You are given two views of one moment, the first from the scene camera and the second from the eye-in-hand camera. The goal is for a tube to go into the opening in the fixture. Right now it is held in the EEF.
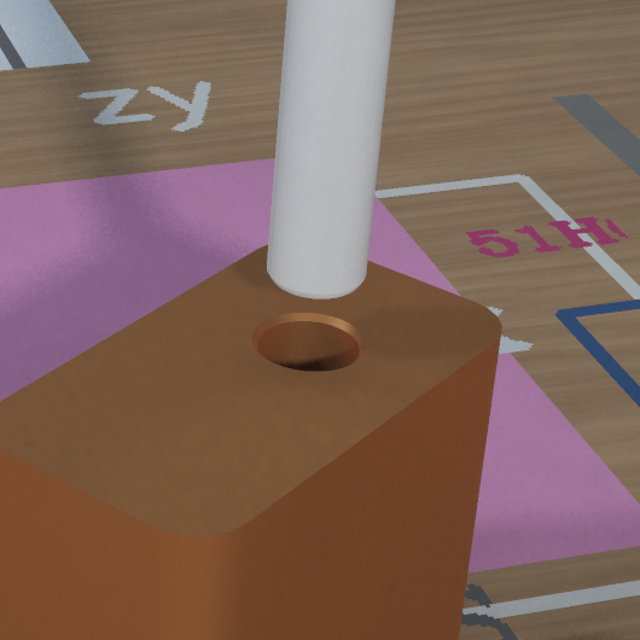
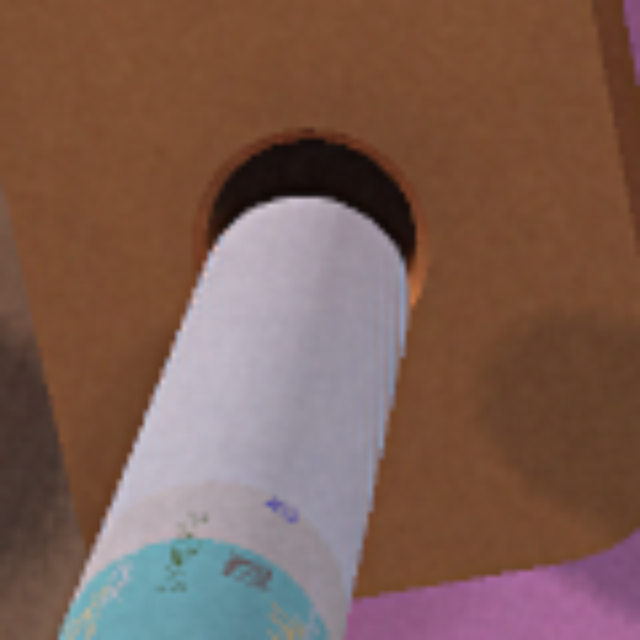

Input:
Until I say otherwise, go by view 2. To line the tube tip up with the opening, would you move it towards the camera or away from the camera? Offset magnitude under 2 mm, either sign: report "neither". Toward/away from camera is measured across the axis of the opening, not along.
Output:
neither
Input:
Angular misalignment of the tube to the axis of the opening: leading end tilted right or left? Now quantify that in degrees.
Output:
0°
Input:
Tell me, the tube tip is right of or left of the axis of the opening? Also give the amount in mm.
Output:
Right, 0.5 mm
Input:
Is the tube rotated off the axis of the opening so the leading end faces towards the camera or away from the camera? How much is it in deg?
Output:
0°
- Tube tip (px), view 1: (315, 276)
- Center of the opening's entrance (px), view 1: (308, 341)
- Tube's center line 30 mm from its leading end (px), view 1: (336, 49)
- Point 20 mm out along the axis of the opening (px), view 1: (321, 198)
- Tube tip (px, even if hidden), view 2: (306, 294)
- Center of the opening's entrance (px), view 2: (310, 245)
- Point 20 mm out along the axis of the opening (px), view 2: (285, 337)
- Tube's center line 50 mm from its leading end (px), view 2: (221, 581)
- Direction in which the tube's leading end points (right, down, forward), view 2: [0.01, -0.25, 0.97]
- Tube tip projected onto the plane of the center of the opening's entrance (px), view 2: (317, 255)
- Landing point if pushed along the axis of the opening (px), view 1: (310, 338)
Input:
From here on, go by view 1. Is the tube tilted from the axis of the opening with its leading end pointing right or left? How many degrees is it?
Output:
0°
